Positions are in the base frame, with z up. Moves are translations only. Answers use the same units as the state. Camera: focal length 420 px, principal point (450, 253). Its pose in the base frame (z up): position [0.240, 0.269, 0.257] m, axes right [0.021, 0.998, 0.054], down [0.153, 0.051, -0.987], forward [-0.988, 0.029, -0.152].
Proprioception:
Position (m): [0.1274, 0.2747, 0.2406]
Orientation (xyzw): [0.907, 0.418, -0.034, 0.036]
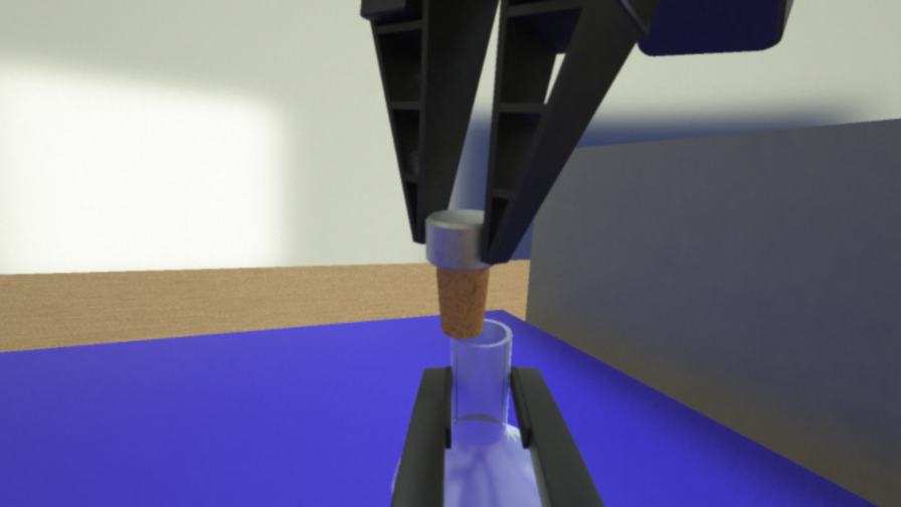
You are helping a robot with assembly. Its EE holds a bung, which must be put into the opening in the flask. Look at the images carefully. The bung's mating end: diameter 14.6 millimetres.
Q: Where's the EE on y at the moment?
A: 0.2747 m

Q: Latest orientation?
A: [0.907, 0.418, -0.034, 0.036]
